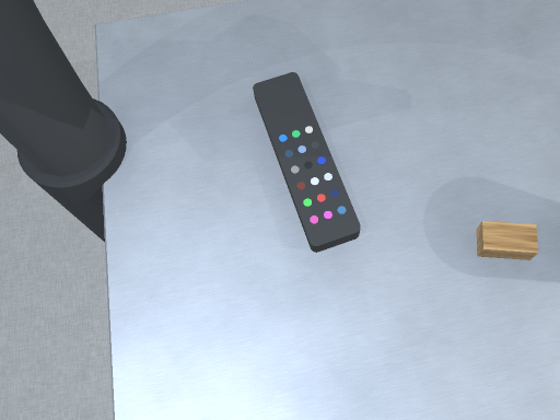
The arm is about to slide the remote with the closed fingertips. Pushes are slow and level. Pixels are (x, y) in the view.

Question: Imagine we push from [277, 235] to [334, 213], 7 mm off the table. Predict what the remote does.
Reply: It slides, and turns counterclockwise by about 20° (seen from above).
